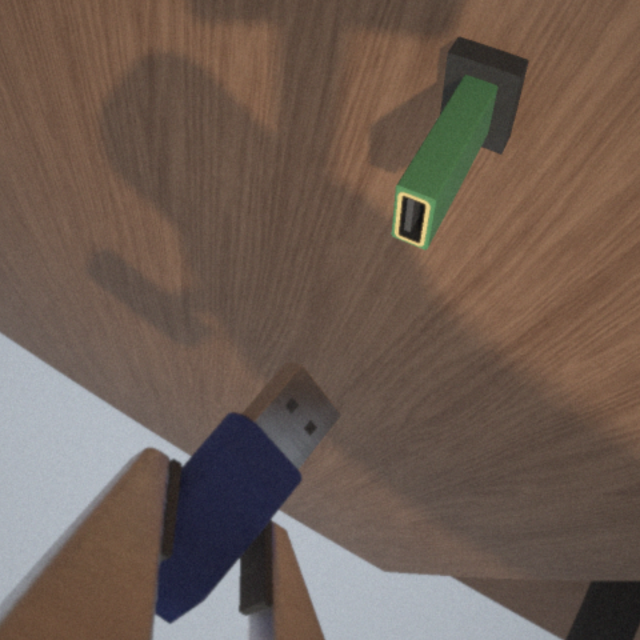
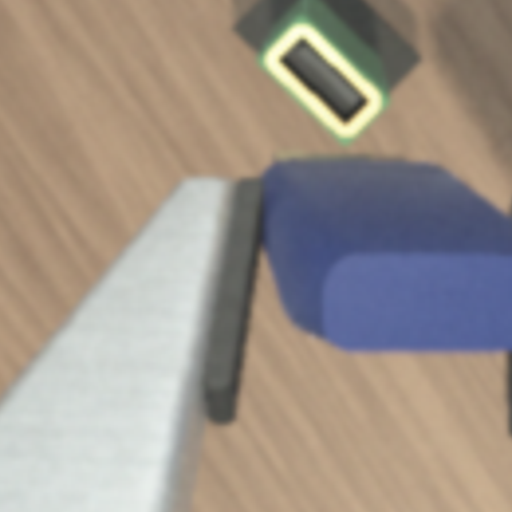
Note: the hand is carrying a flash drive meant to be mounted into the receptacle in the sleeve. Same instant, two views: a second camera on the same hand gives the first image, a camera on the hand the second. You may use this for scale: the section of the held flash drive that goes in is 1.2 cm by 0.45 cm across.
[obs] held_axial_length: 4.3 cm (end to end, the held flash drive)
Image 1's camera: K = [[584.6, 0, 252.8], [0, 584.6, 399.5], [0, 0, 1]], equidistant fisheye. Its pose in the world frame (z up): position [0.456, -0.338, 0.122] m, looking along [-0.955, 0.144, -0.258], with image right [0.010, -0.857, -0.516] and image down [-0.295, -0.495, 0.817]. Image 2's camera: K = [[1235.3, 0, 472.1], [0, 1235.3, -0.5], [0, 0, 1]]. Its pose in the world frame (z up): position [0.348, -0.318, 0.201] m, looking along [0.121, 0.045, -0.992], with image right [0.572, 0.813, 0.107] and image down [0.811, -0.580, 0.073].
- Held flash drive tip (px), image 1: (314, 388)
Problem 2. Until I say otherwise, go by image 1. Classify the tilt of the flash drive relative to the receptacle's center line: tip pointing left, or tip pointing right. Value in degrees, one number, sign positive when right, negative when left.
8
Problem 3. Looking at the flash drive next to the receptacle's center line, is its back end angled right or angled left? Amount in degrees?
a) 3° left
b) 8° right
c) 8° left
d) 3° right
c
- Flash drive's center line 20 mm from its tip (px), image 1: (235, 484)
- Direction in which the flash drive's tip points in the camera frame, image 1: [0.62, -0.73, 0.27]
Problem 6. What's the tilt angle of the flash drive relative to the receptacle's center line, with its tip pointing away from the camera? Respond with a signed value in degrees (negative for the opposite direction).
2
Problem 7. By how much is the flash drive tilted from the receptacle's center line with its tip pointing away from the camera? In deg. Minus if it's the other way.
2
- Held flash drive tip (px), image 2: (337, 178)
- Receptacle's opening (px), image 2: (324, 80)
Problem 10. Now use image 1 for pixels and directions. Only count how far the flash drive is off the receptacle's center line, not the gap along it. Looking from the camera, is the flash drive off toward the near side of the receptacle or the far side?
Near side
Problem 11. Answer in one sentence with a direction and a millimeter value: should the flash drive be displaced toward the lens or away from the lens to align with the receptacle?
It should be displaced 3.5 mm away from the lens.
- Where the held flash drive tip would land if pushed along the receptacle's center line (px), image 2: (338, 105)
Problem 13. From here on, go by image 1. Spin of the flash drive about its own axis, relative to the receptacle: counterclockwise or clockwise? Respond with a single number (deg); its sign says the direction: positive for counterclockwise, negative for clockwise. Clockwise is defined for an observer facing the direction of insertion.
41
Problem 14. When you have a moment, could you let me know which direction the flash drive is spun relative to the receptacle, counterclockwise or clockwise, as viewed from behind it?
Counterclockwise
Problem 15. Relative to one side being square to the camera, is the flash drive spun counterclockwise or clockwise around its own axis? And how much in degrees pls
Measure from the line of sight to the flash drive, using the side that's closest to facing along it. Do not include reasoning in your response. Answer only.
33° clockwise
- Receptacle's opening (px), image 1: (411, 220)
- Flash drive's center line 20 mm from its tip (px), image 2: (371, 222)
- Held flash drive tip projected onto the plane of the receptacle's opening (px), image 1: (417, 211)
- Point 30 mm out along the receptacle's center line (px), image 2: (320, 122)
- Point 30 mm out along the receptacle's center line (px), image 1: (342, 339)
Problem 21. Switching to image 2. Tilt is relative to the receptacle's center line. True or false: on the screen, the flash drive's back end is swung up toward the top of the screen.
True
